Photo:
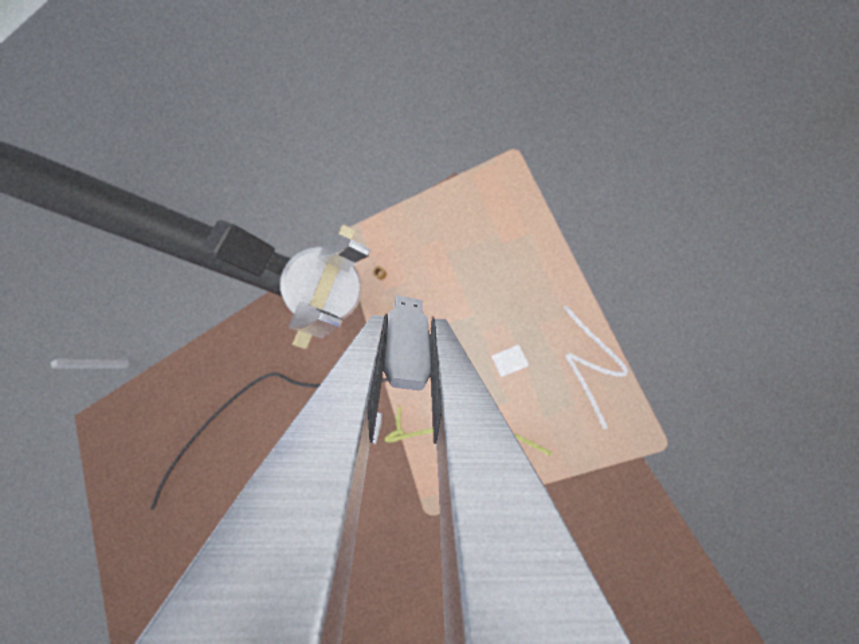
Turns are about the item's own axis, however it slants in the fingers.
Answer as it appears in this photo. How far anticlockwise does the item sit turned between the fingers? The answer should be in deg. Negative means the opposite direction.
-10
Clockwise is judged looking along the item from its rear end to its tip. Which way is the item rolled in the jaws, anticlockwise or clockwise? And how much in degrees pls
clockwise, 10°
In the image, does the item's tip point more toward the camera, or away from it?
away
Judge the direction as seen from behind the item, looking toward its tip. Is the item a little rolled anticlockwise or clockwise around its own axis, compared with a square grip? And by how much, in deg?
clockwise, 10°
